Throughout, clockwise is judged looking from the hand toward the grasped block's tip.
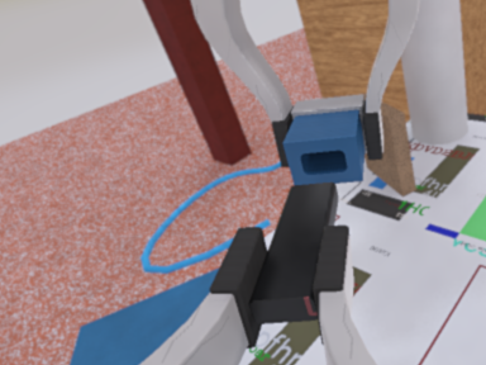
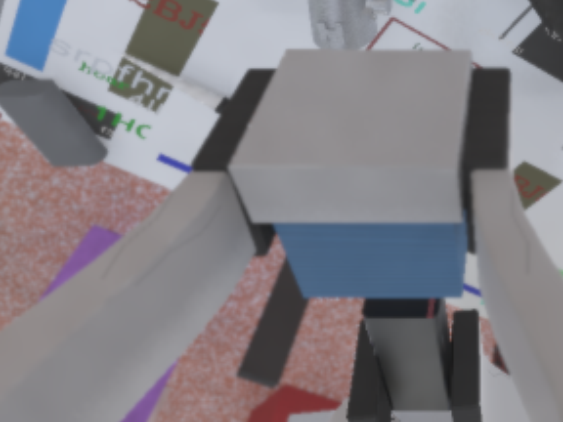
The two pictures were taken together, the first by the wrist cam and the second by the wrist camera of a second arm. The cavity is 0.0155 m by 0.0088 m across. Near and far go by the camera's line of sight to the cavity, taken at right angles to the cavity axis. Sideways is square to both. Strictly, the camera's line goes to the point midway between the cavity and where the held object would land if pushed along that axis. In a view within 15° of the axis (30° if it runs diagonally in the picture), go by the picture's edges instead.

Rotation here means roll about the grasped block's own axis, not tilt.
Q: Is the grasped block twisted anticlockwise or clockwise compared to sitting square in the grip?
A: anticlockwise
